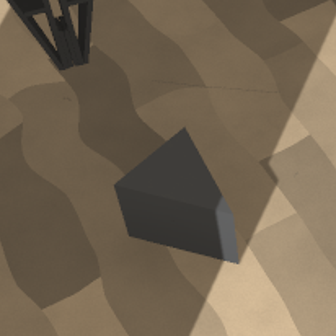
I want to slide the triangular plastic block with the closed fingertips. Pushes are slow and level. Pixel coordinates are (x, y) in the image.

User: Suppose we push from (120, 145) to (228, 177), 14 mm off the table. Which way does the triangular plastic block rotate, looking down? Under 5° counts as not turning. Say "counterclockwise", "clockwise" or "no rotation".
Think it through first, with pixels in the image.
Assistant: In the image, it goes mostly right.
The center of mass is at (182, 201). Projected to the push's height, it's at (183, 207).
The push's line passes above the center of mass.
Pushing right, above the center of mass, turns it clockwise.
Answer: clockwise
